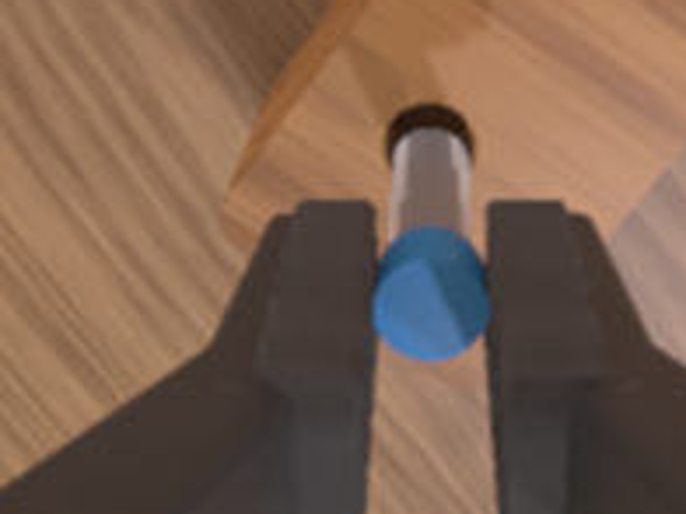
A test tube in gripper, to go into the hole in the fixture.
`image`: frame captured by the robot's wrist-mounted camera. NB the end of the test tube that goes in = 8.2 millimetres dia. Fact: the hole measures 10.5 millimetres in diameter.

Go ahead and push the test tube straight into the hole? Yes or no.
Yes. It's lined up and straight, so push it straight in.
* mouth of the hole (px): (428, 147)
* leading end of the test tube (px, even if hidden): (430, 160)
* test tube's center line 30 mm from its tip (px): (430, 268)
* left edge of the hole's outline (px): (382, 147)
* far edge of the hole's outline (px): (428, 190)
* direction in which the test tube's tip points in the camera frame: [0.00, -0.27, 0.96]
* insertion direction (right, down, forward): [0.00, -0.27, 0.96]
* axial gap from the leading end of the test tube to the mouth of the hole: 4.8 mm
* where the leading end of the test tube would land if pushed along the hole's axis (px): (430, 146)
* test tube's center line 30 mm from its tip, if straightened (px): (430, 268)
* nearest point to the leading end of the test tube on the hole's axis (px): (428, 161)
